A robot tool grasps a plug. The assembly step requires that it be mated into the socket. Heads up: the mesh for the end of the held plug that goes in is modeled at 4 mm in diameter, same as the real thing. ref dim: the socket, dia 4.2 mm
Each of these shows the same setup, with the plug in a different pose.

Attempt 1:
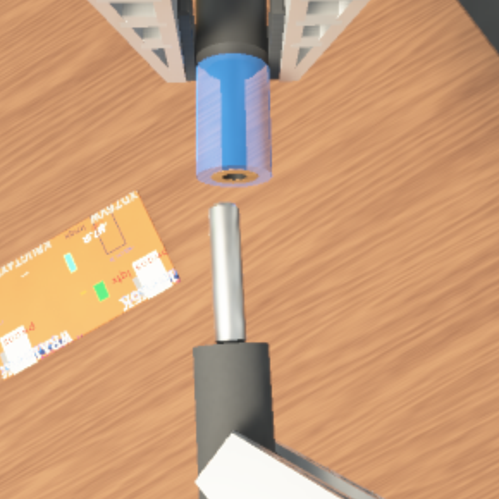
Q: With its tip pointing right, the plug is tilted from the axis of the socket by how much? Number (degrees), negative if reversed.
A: -2
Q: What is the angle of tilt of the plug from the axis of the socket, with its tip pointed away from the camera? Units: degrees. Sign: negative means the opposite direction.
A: 1
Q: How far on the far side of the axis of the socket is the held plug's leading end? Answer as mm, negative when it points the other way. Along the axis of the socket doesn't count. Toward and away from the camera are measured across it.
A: -24
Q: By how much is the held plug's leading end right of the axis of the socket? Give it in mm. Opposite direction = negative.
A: -2

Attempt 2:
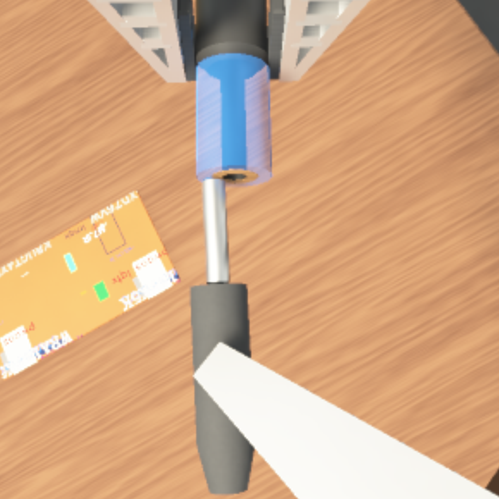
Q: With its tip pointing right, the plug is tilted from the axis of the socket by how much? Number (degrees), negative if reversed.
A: -2
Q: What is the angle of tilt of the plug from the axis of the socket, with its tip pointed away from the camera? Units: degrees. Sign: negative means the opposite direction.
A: -3
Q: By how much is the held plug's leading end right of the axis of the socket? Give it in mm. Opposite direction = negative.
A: -4

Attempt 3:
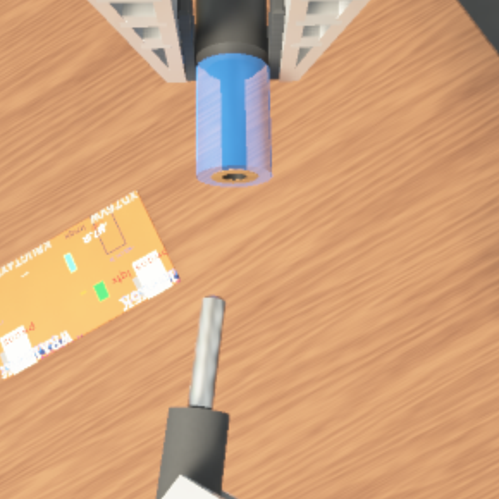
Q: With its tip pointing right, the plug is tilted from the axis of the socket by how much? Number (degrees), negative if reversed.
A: 8
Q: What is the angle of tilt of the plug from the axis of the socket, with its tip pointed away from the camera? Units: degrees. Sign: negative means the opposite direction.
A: 9
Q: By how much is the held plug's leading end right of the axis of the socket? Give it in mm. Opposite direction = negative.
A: -4

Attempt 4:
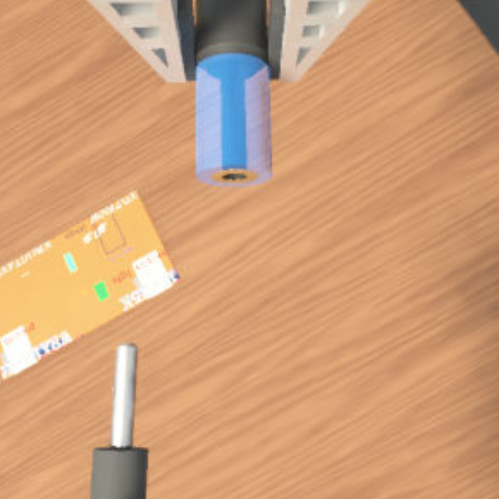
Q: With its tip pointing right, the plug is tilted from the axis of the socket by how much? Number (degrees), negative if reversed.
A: 3
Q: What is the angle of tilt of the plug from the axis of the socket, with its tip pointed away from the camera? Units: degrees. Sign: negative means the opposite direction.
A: 2
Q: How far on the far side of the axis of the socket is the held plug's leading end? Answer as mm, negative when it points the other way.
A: 15
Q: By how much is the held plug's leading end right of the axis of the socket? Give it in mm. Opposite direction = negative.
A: -19

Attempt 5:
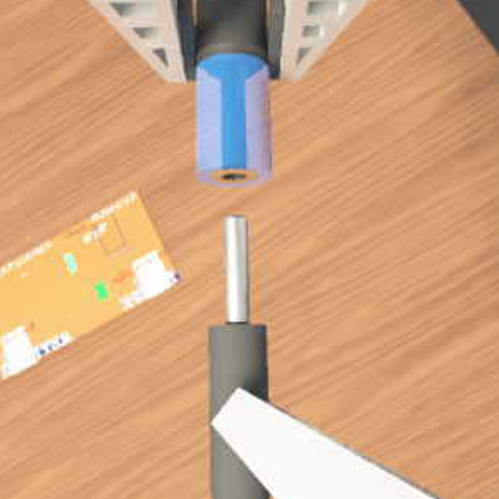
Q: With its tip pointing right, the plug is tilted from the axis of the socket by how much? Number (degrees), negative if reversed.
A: 0
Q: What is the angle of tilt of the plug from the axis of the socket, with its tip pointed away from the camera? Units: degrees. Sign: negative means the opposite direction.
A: 0
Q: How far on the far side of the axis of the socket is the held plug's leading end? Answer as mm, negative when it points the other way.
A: 0
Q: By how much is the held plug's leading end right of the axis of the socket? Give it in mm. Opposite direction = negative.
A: 0
